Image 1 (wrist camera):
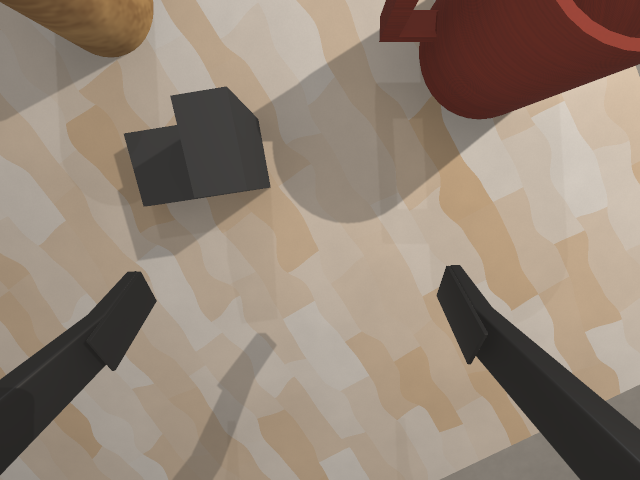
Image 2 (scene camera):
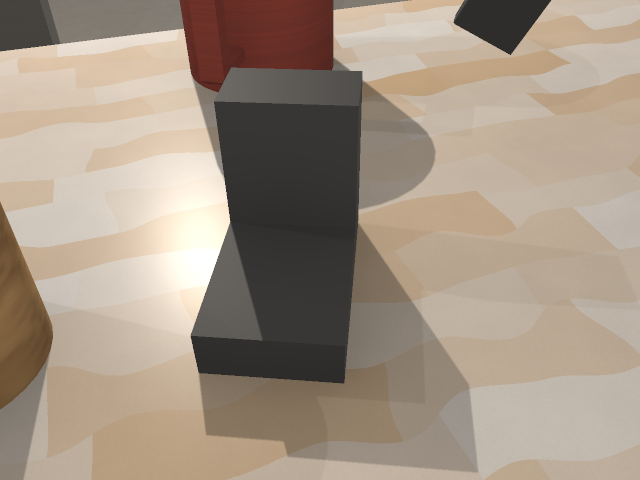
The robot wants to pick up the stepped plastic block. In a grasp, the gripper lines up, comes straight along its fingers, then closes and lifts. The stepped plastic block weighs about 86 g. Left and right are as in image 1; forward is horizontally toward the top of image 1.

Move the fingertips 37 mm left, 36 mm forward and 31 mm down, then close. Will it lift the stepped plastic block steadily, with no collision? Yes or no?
Yes

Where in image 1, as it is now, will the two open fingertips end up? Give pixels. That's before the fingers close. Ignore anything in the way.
(98, 187) and (337, 182)

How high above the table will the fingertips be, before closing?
57 mm

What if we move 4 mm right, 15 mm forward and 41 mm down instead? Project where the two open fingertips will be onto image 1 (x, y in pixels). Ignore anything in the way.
(201, 228) and (416, 224)

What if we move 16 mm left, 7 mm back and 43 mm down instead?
(169, 270) and (375, 266)

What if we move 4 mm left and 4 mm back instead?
(139, 296) and (427, 291)

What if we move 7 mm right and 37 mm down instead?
(207, 259) and (423, 255)

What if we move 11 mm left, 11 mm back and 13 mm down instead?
(145, 300) and (399, 295)

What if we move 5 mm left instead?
(137, 286) and (428, 281)

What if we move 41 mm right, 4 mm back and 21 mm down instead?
(271, 277) and (512, 272)
